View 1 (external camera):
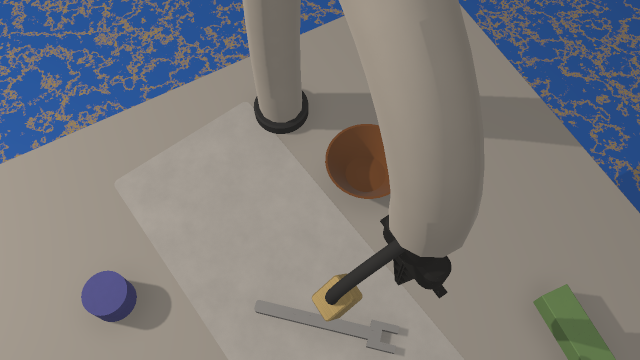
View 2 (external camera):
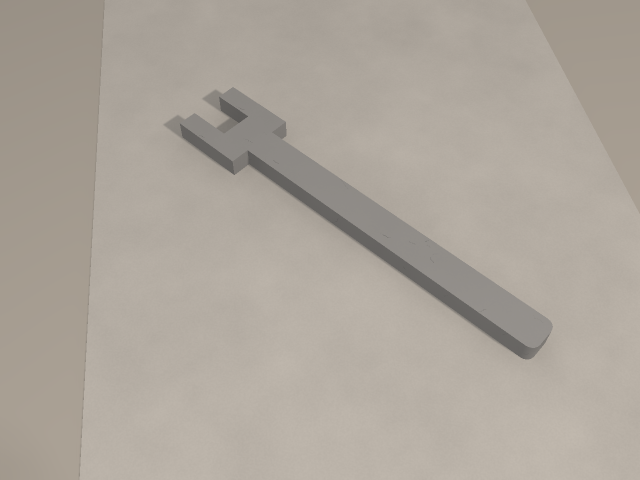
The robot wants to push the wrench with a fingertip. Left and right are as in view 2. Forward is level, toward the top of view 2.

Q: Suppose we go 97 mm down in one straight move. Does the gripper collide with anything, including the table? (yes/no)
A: no
